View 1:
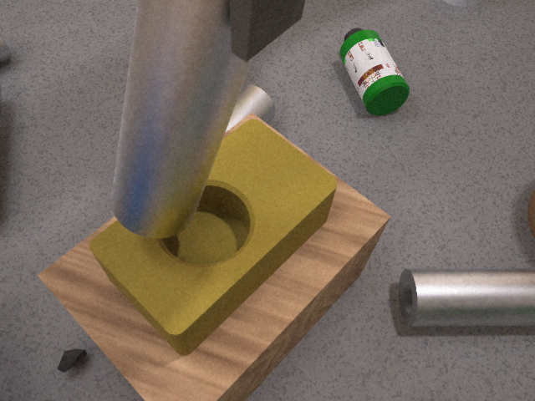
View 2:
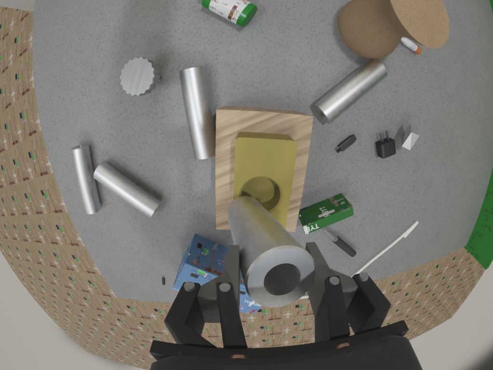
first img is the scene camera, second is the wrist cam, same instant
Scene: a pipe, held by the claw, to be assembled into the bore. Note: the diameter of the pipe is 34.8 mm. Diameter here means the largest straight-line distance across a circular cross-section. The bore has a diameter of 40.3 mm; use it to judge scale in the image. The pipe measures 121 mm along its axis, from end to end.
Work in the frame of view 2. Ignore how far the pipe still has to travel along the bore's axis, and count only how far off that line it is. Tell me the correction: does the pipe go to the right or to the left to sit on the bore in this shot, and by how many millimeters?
To the right, 17.1 millimeters
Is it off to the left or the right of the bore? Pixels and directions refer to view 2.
left
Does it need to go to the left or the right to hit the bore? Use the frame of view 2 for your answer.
right
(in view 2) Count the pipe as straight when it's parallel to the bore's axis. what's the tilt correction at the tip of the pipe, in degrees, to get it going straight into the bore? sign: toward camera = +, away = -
+15°
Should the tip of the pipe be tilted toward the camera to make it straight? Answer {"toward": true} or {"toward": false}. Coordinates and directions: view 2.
{"toward": true}
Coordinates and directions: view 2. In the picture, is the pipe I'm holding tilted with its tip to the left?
Yes
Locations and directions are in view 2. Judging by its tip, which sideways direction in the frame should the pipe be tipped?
Right
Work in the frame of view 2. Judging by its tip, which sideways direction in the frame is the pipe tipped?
Left
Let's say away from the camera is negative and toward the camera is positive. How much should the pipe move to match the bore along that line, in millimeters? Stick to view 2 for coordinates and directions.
+11.1 mm
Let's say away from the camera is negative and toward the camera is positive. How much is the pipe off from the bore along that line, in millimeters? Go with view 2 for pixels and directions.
-11.1 mm
